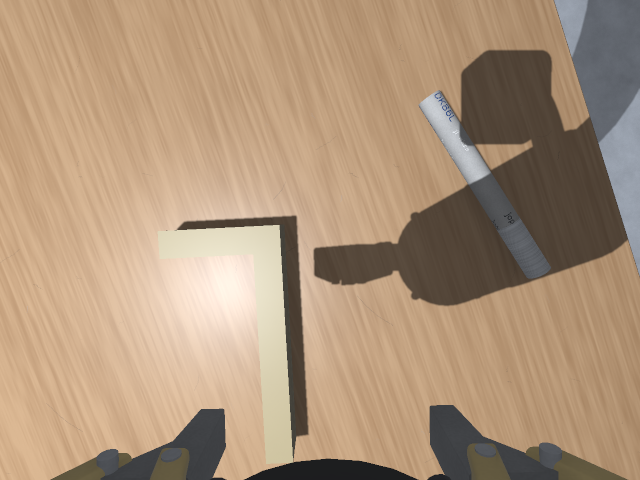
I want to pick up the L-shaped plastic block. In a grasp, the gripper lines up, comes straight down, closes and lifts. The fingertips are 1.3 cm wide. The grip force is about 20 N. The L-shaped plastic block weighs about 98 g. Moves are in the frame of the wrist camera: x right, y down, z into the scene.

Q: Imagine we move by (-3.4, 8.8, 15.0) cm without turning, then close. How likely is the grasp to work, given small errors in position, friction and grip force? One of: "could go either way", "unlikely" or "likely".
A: likely
